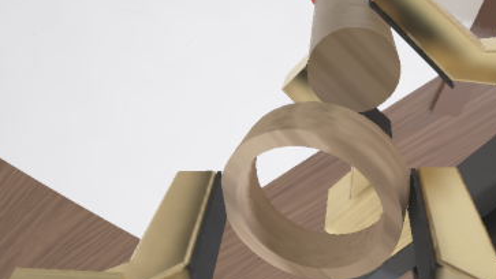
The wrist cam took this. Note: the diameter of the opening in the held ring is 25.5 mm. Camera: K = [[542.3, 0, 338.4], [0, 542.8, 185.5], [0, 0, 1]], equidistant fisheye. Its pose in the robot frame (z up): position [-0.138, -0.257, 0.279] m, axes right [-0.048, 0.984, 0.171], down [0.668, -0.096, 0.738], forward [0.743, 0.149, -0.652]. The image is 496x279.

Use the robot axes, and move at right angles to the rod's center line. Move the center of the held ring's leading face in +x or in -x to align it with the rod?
-x
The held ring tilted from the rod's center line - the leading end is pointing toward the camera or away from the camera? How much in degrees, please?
0°
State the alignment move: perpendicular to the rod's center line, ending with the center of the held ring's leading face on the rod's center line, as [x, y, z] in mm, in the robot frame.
[-17.6, 5.3, -3.0]
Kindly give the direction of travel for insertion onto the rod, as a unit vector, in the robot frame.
[0.22, 0.17, -0.96]
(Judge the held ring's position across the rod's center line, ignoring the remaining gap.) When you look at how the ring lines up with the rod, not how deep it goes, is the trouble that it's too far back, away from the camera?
Yes
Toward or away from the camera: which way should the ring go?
Toward the camera
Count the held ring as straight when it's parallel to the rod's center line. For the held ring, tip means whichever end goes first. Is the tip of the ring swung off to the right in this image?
Yes.
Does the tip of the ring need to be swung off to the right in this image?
No.
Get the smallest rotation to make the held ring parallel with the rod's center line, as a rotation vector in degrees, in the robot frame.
[-14, -1, -3]
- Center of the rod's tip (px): [354, 71]
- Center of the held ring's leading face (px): [323, 179]
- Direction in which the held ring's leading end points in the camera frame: [0.23, -0.57, 0.79]
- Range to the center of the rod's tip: 9.5 cm
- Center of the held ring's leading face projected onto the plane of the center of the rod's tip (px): [323, 157]
